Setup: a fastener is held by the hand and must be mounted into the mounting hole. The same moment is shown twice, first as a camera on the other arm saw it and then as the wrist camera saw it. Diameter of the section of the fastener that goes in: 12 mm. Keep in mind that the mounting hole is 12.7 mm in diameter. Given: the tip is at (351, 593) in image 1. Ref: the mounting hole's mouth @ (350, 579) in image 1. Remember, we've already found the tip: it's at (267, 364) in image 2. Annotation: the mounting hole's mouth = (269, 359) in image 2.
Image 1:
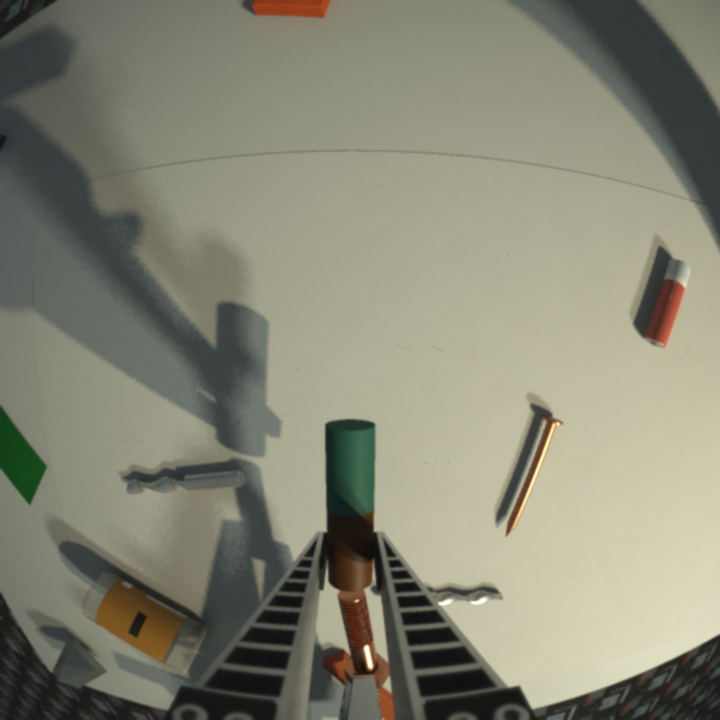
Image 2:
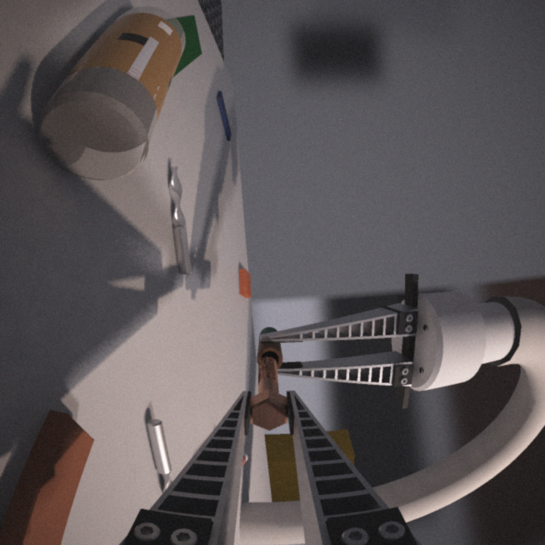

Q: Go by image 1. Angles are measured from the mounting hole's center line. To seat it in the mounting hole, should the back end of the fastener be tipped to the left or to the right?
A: left

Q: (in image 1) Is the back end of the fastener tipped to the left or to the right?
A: right

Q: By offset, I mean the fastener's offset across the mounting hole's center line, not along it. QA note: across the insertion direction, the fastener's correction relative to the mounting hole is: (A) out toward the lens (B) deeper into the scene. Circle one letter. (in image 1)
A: A

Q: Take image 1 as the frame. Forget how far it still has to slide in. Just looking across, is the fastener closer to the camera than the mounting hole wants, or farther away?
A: farther away
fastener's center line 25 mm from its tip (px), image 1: (359, 634)
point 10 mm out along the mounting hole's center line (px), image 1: (350, 598)
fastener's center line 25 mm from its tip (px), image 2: (268, 383)
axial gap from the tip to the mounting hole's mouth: 8.4 mm
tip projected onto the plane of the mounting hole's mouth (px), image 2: (267, 360)
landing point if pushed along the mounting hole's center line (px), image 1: (351, 577)
